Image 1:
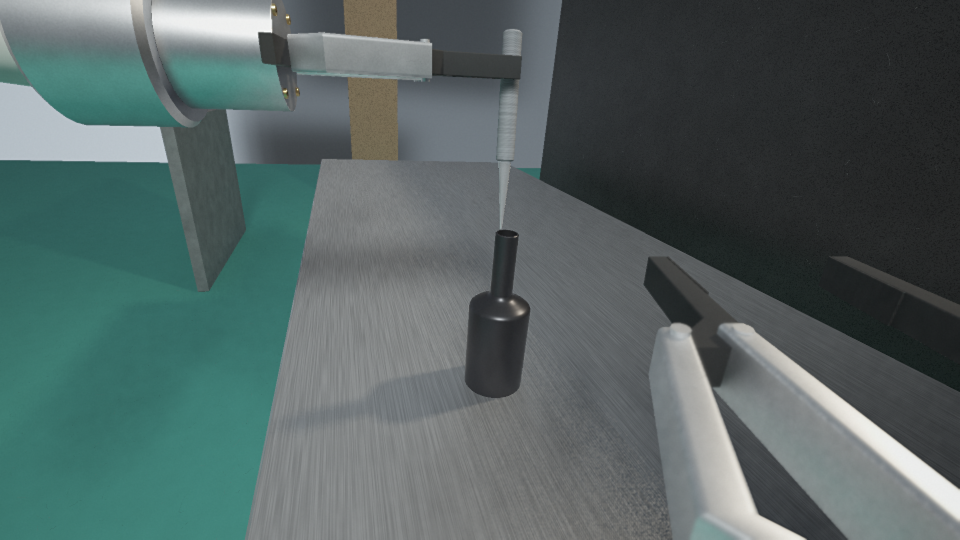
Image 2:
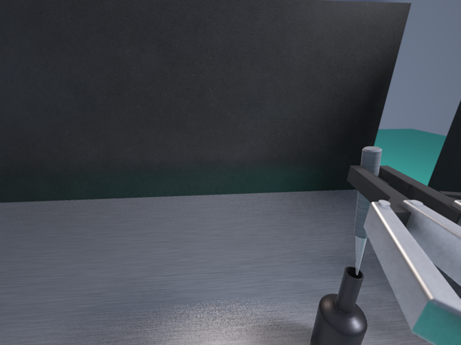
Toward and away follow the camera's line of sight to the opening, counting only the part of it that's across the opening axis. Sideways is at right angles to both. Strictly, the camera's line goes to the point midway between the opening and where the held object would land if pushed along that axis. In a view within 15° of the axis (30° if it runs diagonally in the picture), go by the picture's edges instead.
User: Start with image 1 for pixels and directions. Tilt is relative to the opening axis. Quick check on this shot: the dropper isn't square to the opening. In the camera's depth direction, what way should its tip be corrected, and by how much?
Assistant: Away from the camera, 7°
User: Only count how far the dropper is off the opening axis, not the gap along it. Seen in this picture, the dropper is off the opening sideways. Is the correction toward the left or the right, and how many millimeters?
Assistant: Toward the right, 4.5 mm
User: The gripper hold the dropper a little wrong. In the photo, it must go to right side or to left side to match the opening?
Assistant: Right side
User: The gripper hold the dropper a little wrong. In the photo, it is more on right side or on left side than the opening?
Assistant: Left side
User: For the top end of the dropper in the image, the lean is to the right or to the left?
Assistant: left
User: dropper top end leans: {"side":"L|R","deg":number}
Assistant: {"side":"L","deg":2}
